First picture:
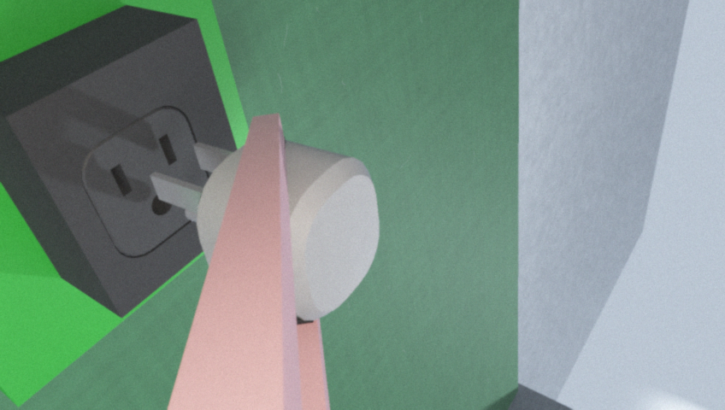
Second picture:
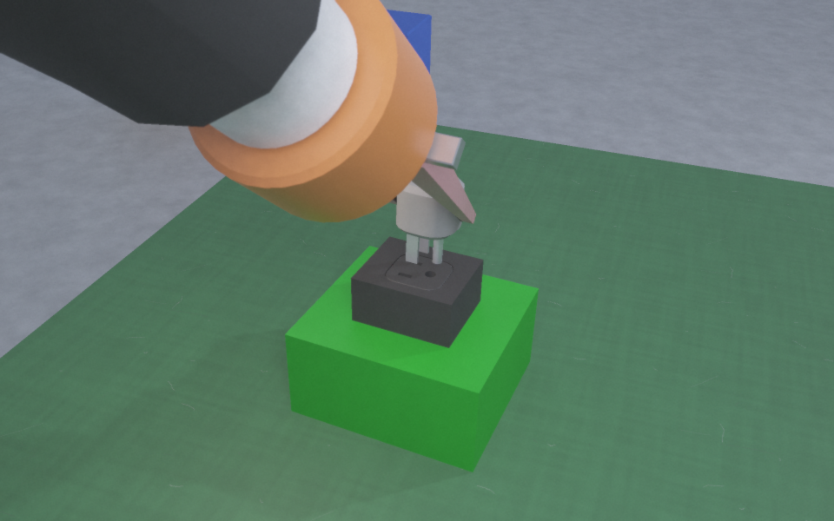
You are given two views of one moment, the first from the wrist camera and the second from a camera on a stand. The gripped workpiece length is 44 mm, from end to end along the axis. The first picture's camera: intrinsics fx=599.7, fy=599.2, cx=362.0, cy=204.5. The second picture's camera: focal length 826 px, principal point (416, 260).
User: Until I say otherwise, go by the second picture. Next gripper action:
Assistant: Tilt the gripped workpiece's back end 4 degrees toward the camera, pivoting on its leading end. Turn it 2 degrees counterclockwise, as seen from its back end. Move the gripped workpiece 3.3 mm left and 2.5 mm toward the camera. Then guide it straight in.

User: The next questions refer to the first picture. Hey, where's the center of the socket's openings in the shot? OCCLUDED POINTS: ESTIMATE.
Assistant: (153, 183)

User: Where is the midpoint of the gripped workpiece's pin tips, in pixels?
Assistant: (184, 188)

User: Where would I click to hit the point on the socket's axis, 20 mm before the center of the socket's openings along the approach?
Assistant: (213, 209)

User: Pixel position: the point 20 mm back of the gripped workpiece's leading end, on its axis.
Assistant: (251, 211)

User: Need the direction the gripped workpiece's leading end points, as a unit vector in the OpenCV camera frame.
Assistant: [-0.84, -0.25, 0.48]

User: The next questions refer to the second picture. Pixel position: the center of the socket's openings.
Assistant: (419, 271)

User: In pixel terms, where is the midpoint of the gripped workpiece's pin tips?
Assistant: (426, 259)

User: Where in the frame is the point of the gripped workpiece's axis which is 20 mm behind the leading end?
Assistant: (428, 224)

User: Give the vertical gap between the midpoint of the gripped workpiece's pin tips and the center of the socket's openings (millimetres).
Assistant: 5.5

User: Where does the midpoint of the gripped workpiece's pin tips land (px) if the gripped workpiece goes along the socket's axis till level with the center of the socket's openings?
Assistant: (426, 268)

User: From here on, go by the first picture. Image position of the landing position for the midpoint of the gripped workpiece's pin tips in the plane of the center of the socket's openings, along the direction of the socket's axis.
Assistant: (169, 181)

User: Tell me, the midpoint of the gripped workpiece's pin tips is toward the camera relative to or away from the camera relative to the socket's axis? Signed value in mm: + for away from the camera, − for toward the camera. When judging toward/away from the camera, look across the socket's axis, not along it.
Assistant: 3.8
